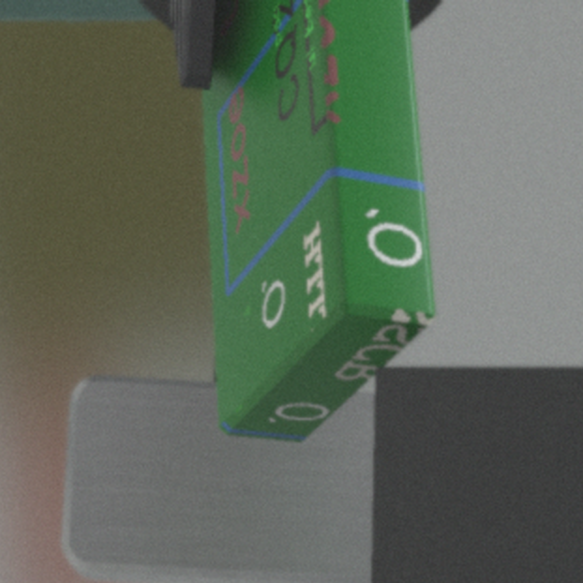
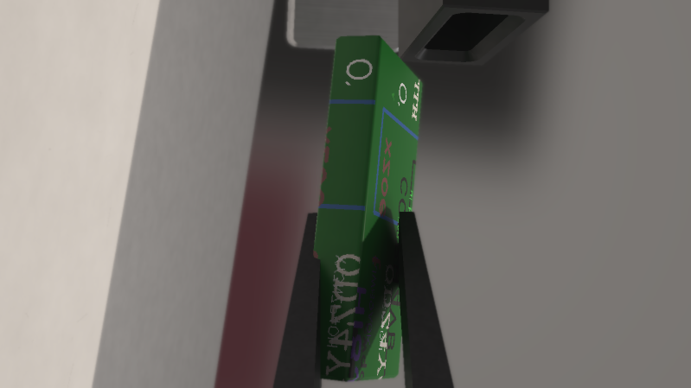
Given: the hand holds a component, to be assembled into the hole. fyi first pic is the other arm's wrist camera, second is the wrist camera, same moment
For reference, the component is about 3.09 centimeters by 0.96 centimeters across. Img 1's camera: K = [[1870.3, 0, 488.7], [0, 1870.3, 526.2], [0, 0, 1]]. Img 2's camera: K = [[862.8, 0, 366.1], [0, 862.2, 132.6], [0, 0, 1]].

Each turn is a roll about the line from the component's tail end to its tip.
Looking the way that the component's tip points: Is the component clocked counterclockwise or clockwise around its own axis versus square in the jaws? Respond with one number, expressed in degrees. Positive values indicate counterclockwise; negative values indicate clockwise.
19
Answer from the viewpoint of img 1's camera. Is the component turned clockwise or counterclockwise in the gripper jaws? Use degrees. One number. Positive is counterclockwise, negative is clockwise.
-19
